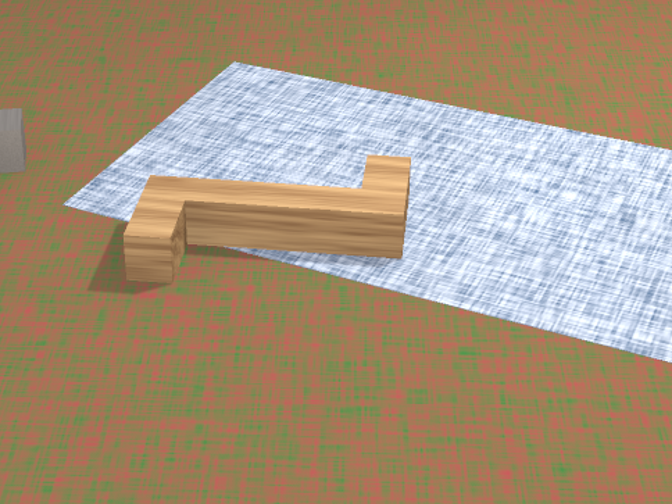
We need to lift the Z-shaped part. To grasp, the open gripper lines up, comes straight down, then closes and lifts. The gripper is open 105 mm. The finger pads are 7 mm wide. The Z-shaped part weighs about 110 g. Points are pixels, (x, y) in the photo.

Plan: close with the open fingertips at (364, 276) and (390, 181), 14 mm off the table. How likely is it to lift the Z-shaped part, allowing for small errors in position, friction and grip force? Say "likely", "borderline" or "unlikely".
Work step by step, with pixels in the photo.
Way in: a finger hits the Z-shaped part at (386, 158).
Answer: unlikely
